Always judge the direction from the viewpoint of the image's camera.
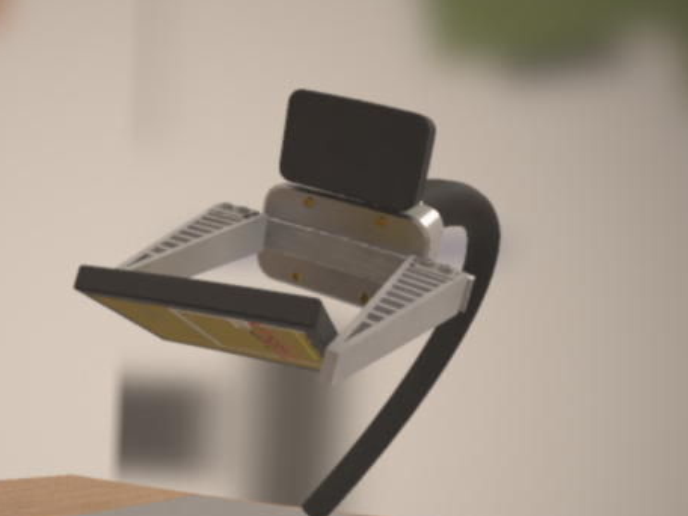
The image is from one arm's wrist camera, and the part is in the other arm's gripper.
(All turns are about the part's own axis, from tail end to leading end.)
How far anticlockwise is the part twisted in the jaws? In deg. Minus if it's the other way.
8.5
